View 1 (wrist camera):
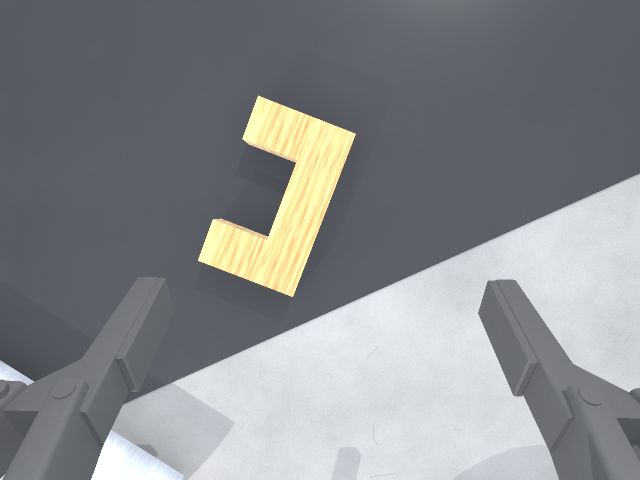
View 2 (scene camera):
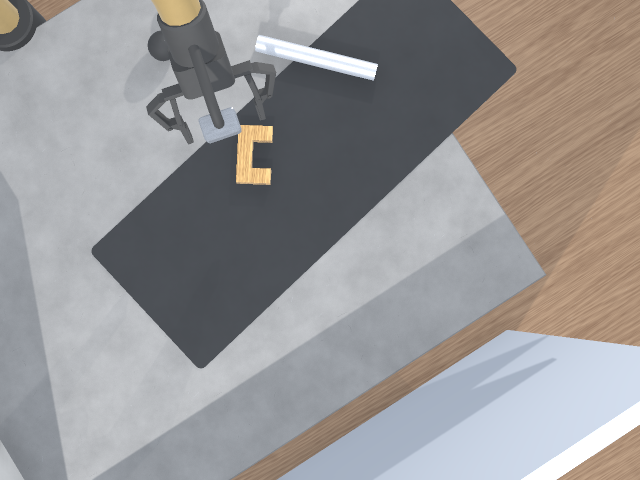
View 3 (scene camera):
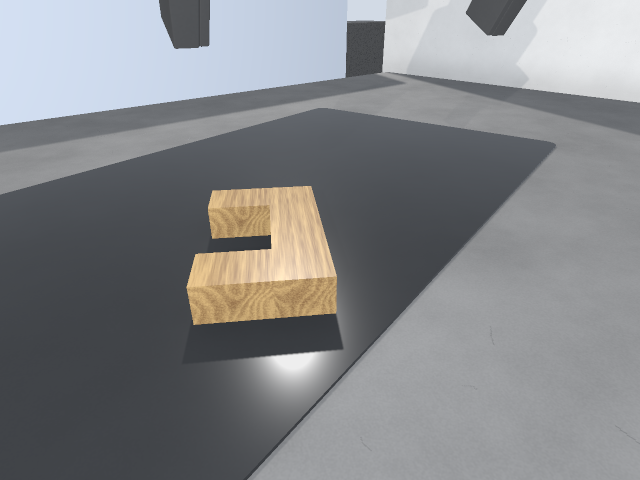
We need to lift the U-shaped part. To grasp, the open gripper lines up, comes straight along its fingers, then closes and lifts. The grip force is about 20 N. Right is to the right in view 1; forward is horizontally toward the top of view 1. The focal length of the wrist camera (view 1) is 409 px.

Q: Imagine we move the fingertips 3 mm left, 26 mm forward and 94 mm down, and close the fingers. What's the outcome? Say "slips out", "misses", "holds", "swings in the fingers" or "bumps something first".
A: bumps something first

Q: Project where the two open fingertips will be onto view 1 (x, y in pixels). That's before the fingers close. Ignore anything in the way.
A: (230, 210) and (411, 211)
